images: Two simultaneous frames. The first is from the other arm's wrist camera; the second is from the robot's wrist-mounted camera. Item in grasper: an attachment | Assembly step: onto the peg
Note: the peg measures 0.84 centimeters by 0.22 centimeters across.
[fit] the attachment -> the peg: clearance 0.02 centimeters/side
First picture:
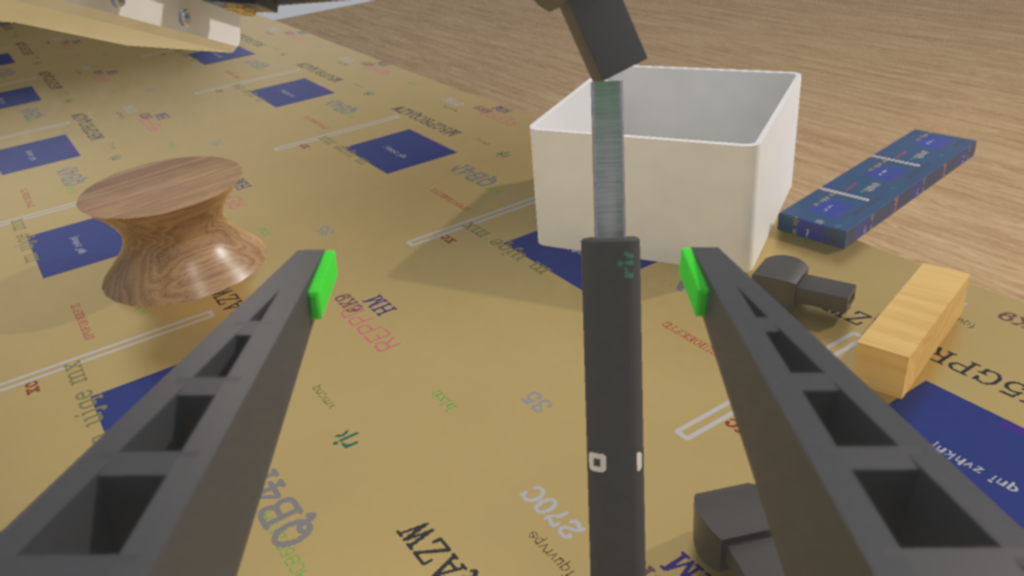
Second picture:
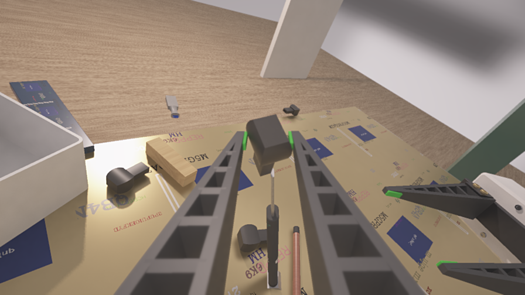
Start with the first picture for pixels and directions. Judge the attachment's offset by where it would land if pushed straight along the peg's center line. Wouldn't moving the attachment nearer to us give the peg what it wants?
Yes
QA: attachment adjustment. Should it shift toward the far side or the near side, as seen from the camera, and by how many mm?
Near side, 6.8 mm
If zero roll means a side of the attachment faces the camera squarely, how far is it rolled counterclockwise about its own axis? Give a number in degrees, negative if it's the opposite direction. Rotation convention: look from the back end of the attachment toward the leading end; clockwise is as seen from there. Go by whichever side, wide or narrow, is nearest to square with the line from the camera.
23
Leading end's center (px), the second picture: (261, 165)
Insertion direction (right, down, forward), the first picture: [0.04, 0.99, 0.15]
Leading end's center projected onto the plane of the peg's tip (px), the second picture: (262, 168)
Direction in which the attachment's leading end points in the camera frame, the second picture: [-0.13, 0.51, 0.85]
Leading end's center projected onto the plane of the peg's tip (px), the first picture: (620, 82)
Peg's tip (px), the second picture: (272, 172)
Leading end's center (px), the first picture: (620, 71)
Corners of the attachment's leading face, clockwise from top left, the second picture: (252, 157), (263, 154), (271, 173), (260, 176)
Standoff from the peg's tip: 2.9 mm
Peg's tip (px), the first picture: (606, 81)
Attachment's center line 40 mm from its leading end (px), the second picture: (270, 132)
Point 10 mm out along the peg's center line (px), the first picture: (605, 41)
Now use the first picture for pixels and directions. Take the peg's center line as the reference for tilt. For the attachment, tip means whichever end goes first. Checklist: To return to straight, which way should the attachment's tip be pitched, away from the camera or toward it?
The tip should be pitched 9° toward the camera.
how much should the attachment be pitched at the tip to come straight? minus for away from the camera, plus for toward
+9°
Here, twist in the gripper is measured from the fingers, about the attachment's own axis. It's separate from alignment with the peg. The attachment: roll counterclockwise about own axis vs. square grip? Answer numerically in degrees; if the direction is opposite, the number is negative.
21
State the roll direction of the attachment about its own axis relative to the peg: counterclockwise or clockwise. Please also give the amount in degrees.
Counterclockwise, 22 degrees
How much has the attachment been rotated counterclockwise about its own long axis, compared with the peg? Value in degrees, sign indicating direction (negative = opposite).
22
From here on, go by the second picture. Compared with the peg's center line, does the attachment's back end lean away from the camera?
No
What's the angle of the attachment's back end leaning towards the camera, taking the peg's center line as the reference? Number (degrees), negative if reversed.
23
